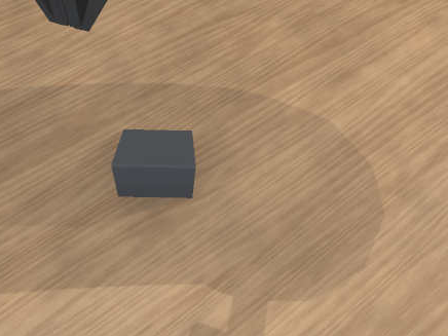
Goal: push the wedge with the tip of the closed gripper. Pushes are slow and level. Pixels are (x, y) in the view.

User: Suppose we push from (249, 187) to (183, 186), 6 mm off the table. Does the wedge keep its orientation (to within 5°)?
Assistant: No.

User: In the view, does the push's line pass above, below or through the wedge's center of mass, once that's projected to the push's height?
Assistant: Below it

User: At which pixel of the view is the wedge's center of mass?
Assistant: (155, 162)

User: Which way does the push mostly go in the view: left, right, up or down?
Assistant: left
